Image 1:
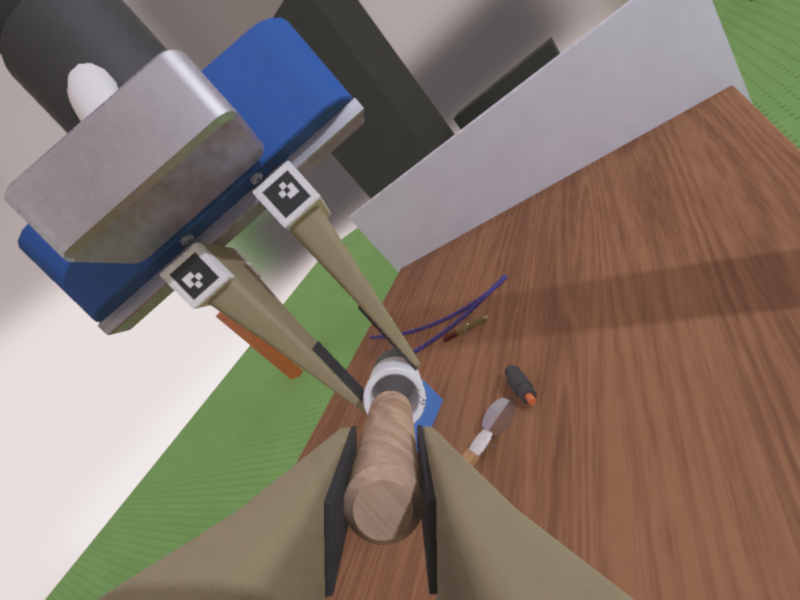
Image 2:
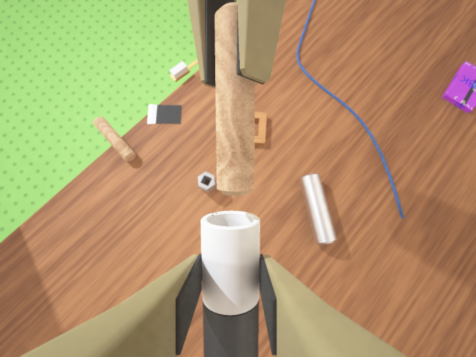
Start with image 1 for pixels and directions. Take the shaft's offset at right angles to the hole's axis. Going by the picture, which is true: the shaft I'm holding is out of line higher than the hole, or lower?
lower
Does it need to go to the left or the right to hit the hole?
right
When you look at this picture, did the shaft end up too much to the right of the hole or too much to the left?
left
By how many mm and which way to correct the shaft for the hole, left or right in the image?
1 mm right
